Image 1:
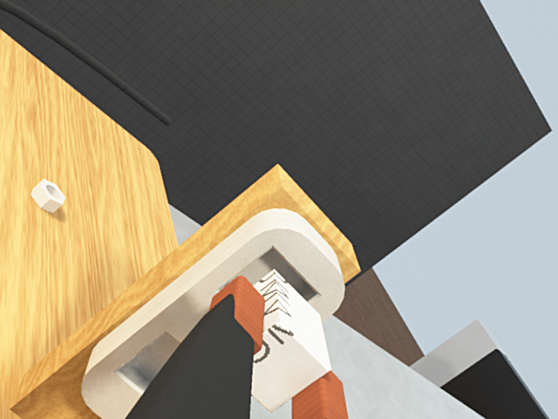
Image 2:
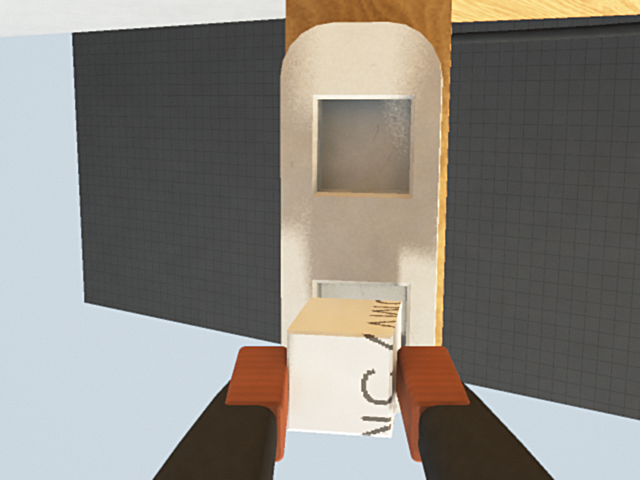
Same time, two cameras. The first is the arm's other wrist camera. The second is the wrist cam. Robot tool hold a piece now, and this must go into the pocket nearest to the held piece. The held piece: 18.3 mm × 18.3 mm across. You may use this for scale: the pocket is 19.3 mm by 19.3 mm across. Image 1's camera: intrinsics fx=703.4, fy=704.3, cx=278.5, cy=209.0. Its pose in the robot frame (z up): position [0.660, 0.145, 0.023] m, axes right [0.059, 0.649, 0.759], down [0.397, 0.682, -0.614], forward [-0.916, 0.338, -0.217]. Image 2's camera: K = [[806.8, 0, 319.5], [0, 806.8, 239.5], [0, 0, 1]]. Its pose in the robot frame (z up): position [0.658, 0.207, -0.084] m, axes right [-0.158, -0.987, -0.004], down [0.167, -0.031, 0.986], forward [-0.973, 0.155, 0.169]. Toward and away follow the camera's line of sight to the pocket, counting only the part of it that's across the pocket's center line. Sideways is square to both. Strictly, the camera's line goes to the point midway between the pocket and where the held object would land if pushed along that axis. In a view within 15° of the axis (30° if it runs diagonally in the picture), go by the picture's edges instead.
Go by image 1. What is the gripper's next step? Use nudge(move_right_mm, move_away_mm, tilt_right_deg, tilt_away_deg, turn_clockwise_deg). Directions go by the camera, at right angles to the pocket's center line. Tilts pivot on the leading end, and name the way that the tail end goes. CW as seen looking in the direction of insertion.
nudge(-0.1, 0.0, 0, 0, 0)
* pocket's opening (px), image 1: [268, 293]
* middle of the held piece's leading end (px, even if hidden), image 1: [270, 312]
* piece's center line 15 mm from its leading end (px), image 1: [273, 344]
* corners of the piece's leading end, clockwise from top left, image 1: [223, 310], [273, 270], [316, 313], [267, 351]
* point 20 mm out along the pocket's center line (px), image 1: [272, 334]
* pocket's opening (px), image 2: [360, 329]
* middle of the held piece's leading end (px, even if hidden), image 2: [355, 342]
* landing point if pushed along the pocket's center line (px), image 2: [360, 329]
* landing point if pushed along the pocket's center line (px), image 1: [268, 293]
